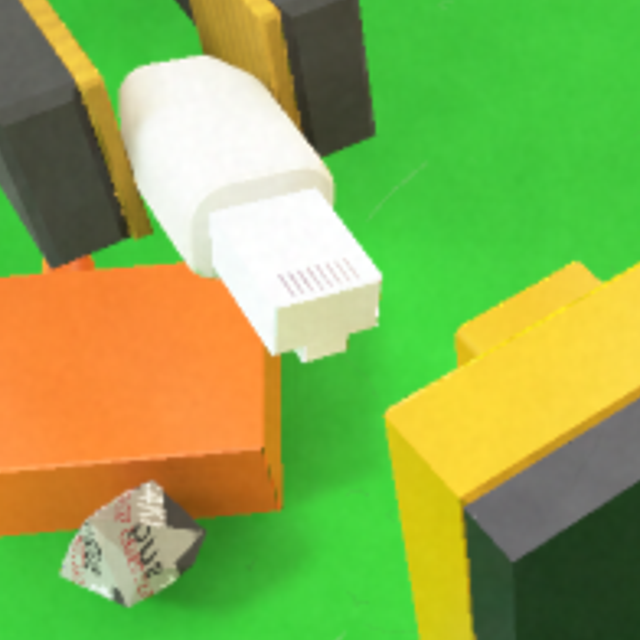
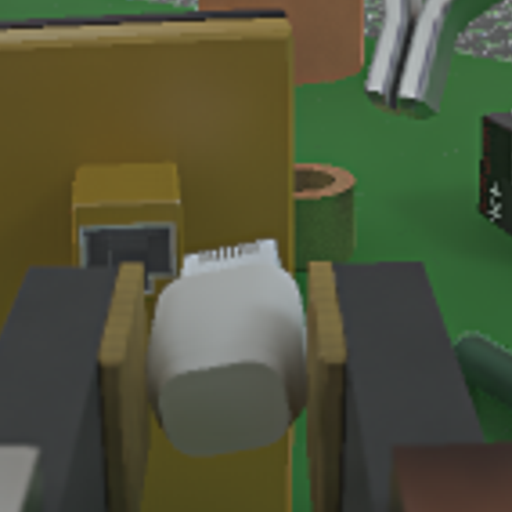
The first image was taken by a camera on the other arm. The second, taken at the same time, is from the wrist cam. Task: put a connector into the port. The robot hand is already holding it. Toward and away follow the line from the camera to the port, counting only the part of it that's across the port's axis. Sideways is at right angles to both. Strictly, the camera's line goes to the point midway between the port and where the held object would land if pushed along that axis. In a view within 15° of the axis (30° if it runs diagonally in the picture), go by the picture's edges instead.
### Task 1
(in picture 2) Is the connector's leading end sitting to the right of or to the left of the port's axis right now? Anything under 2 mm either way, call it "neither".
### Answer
right
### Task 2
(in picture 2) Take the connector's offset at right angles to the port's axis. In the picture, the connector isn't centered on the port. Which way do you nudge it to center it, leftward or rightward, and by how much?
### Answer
Leftward, 13.9 mm
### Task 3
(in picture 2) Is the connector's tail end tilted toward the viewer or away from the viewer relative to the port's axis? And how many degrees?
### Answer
1° toward
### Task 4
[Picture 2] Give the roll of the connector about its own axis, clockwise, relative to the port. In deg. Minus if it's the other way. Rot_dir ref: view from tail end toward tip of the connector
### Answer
-11
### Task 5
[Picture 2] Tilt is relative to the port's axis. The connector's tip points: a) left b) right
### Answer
b
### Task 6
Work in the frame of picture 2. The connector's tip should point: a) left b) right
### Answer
a
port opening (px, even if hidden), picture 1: (517, 342)
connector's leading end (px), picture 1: (328, 317)
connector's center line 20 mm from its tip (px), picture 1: (242, 195)
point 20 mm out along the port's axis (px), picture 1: (403, 229)
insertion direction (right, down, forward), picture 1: [0.61, 0.67, -0.41]
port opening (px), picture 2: (128, 252)
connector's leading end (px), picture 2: (235, 270)
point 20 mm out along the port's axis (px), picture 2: (128, 311)
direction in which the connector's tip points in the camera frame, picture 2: [0.11, -0.29, 0.95]
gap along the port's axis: 1.28 cm
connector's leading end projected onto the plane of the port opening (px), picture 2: (227, 235)
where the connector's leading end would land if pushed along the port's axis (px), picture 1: (402, 397)
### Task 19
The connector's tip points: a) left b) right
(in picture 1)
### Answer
a
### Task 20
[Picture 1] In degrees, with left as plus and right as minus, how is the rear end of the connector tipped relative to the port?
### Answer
-6°
